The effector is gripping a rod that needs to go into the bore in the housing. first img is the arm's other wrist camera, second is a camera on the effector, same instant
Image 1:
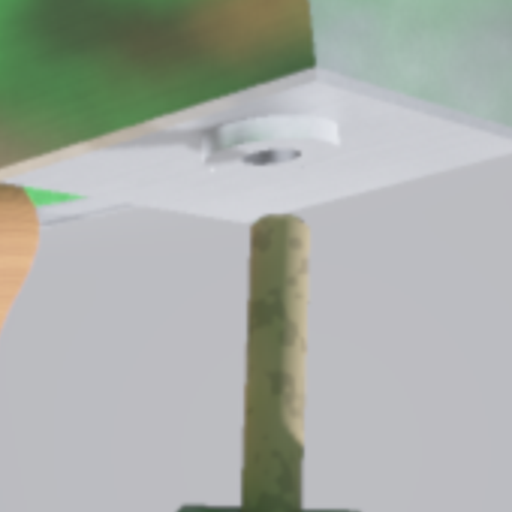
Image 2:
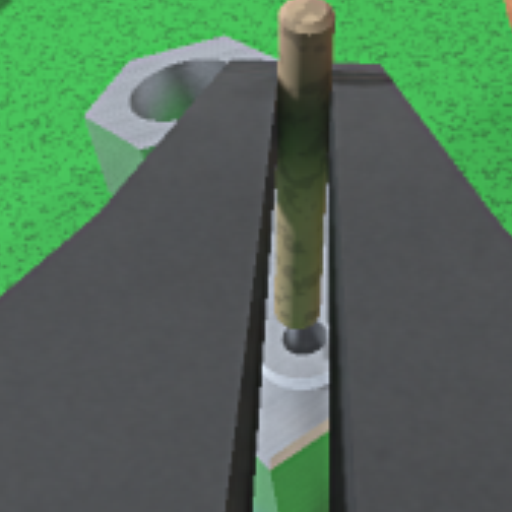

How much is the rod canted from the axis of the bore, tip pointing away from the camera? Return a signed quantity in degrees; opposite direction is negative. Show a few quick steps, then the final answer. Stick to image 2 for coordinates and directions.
Tip at [297, 314]
50 mm back along its center line: [305, 55]
If it were straight, that would be at [248, 26]
The difference has a component of 32.5 px nearer to the camera
At about 4.98 px/mm, that's 32.5 / 4.98 = 6.5 mm
Its tail end leans asin(6.5 / 50) = 7° that way, so its tip points further from the camera
Final answer: 7
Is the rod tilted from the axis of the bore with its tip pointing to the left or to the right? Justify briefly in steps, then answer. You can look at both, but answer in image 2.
Tip at [297, 314]
50 mm back along its center line: [305, 55]
If it were straight, that would be at [248, 26]
The difference has a component of 51.3 px to the right
At about 8.49 px/mm, that's 51.3 / 8.49 = 6.0 mm
Its tail end leans asin(6.0 / 50) = 7° that way, so its tip points to the left
Final answer: left
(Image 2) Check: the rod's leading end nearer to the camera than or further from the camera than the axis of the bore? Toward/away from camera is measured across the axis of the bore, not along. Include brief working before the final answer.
Image 2: tip at [297, 314], bore at [305, 337]
Image 1: tip at [280, 220], bore at [271, 157]
Let g be the gap along the axis, d the offset away from image 2's camera, and s the offset to the right in image 2
s ≈ -0.6 mm
In image 2 it looks 3.3 mm out along the axis: 0.67 g + 0.74 d = 3.3
In image 1 it looks 6.7 mm out along the axis: 0.97 g + 0.24 d + 0.03 s = 6.7
Solving: g = 7.5 mm, d = -2.3 mm
Final answer: nearer
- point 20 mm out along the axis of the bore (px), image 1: [291, 338]
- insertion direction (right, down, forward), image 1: [-0.11, -0.99, 0.06]
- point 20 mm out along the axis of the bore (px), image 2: [288, 237]
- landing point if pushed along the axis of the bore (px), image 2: [303, 350]
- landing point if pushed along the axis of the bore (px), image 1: [272, 151]
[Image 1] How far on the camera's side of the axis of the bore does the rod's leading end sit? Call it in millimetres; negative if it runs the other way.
2.4
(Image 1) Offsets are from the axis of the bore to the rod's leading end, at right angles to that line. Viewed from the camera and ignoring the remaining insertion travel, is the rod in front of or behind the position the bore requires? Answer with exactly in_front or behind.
in_front
